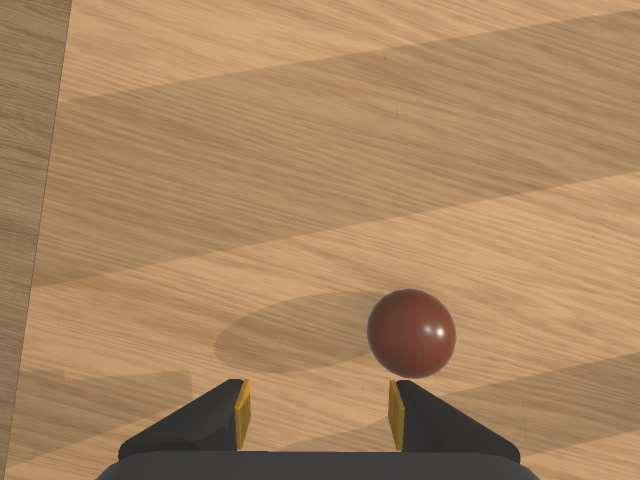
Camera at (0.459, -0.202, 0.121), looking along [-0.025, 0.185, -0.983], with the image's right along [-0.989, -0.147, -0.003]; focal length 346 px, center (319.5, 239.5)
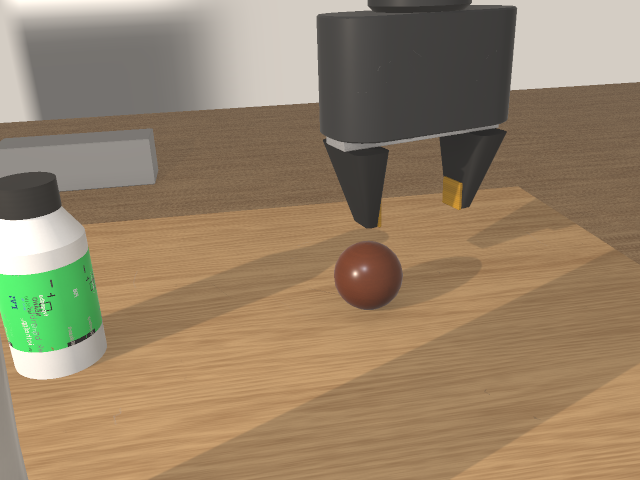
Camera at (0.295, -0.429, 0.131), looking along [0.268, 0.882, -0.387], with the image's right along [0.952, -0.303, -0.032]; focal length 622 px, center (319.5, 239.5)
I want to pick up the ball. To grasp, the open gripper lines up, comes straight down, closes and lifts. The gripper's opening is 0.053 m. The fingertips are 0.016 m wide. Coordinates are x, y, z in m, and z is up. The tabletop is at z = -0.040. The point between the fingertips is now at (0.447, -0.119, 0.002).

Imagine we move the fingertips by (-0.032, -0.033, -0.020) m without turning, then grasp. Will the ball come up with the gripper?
Yes
